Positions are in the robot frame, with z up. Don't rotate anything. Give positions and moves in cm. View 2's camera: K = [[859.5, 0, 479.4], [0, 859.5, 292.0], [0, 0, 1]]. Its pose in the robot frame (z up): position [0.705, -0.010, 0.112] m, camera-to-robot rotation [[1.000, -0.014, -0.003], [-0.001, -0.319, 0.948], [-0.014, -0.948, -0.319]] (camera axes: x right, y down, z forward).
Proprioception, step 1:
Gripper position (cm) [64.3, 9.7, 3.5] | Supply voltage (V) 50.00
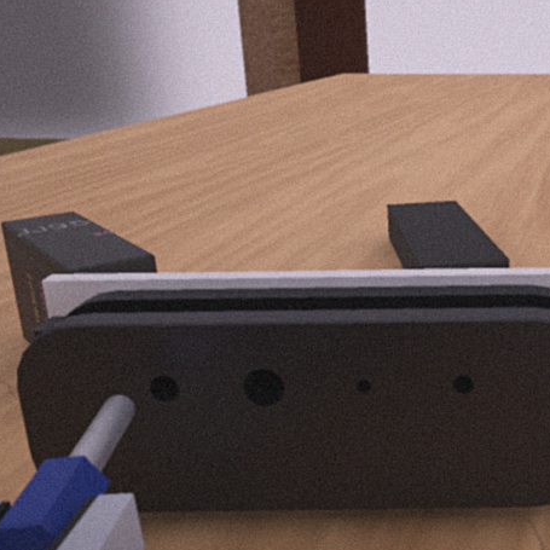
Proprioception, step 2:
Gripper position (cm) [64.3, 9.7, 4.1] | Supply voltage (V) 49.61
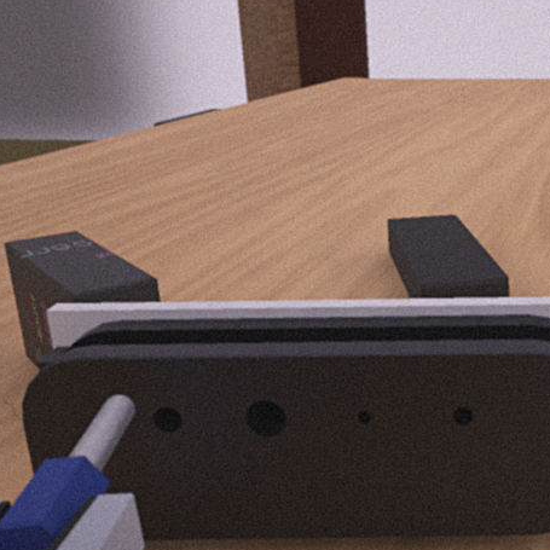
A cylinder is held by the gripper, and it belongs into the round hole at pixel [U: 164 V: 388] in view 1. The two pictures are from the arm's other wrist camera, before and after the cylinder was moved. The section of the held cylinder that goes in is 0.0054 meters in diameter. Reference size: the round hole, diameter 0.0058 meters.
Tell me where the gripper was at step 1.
[64.3, 9.7, 3.5]
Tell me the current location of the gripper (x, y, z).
[64.3, 9.7, 4.1]
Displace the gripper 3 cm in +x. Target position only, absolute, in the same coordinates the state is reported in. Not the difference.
[67.3, 9.7, 4.1]
